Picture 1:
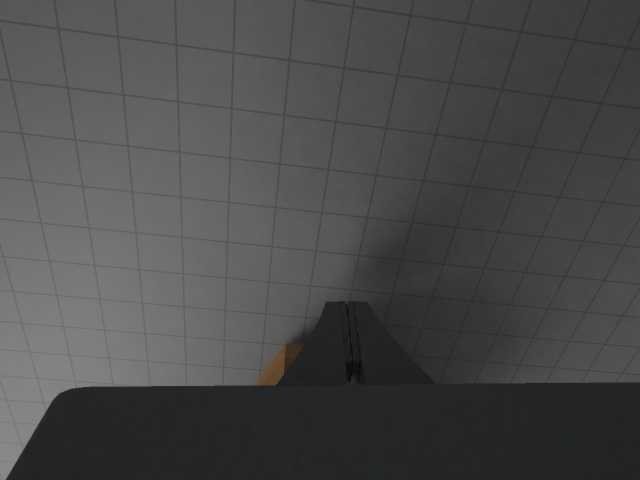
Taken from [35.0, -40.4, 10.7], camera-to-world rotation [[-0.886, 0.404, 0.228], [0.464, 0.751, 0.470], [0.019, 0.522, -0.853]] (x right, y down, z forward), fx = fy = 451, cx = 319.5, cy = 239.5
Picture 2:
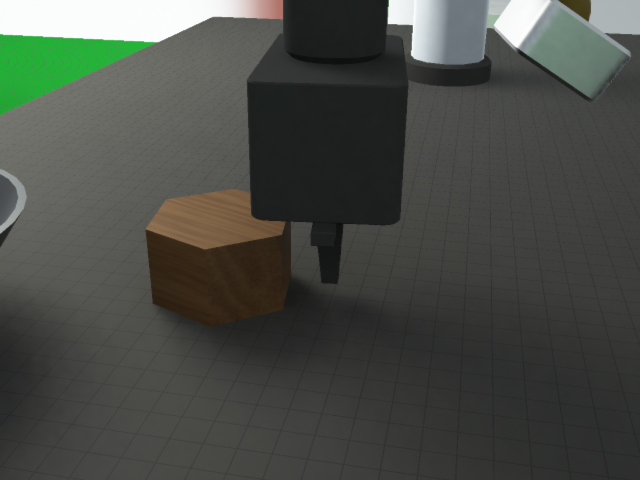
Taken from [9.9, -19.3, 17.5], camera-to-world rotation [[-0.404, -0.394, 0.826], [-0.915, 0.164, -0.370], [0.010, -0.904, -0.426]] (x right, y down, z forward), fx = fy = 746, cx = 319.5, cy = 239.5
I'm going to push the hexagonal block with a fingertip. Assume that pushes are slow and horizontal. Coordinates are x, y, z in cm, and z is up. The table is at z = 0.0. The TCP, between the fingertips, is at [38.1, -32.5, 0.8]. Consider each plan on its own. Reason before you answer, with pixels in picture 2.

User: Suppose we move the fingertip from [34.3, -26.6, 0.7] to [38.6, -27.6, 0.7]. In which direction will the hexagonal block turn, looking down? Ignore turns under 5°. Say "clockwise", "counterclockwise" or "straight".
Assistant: Center of mass: [222, 253]
Path: [235, 349] to [228, 296]
Looking along the push, its line passes 0.1 cm right of the center of mass.
That leaves almost no lever to turn it.
Answer: straight

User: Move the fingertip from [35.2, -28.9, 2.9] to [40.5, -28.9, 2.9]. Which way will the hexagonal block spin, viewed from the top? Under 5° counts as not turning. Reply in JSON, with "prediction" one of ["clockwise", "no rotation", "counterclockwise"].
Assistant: Center of mass: [222, 253]
Path: [282, 281] to [239, 232]
Looking along the push, its line passes 0.8 cm right of the center of mass.
Pushing on the right turns it counterclockwise.
Answer: {"prediction": "counterclockwise"}
